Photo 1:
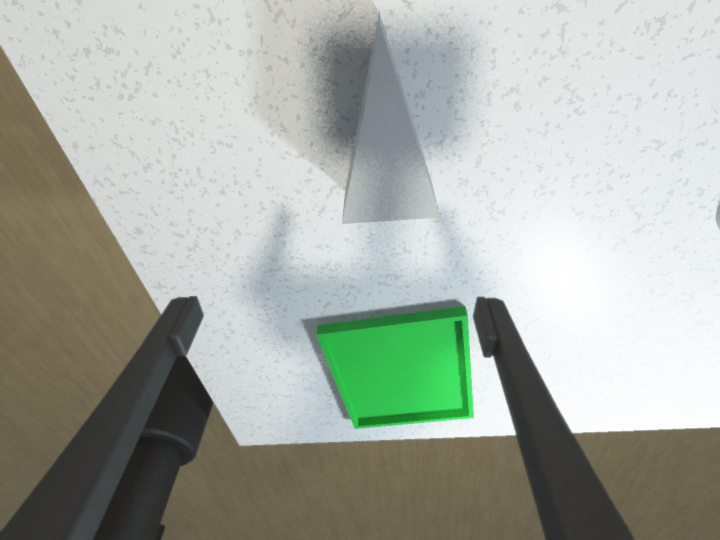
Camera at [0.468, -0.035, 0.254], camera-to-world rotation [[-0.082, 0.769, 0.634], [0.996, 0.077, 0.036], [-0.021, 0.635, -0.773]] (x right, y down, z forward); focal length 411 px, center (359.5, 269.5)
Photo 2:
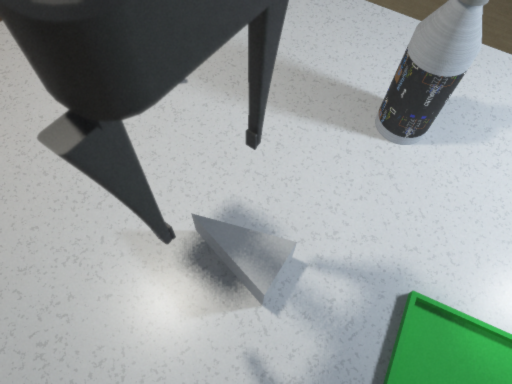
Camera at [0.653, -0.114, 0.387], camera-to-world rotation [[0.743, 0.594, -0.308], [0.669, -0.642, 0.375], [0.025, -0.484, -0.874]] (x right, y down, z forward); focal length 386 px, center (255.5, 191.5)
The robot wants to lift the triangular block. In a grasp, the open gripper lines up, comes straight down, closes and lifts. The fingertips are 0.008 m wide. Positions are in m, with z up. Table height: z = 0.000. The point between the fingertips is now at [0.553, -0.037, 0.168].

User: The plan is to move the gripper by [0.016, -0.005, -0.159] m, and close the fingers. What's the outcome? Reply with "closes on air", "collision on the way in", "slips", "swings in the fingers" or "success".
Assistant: collision on the way in

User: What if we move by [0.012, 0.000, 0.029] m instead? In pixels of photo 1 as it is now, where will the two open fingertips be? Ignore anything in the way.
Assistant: [173, 415] and [483, 418]

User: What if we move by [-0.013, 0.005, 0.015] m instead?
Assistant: [192, 310] and [518, 311]

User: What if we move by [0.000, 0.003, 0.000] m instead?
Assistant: [212, 306] and [485, 306]

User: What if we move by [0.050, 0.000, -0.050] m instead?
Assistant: [252, 306] and [425, 307]

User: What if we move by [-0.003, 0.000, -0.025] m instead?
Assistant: [223, 246] and [461, 246]

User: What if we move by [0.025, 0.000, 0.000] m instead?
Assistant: [213, 359] and [454, 360]

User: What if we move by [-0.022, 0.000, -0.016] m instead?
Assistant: [206, 211] and [483, 210]

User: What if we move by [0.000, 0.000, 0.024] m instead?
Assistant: [171, 371] and [493, 374]
